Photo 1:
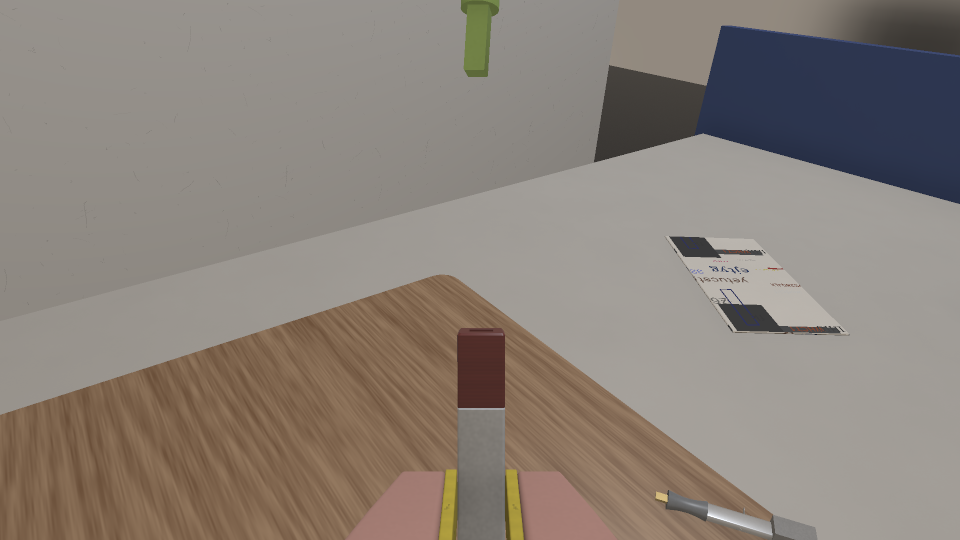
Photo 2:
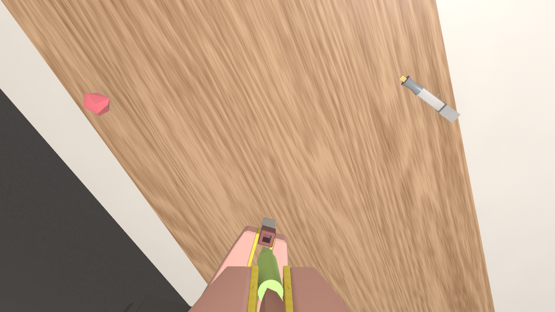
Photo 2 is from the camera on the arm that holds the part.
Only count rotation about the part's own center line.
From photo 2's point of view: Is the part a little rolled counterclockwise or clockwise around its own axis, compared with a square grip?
Clockwise
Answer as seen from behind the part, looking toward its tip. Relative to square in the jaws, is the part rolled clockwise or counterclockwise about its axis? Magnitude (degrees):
24.9 degrees clockwise
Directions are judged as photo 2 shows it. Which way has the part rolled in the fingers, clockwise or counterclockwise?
Clockwise
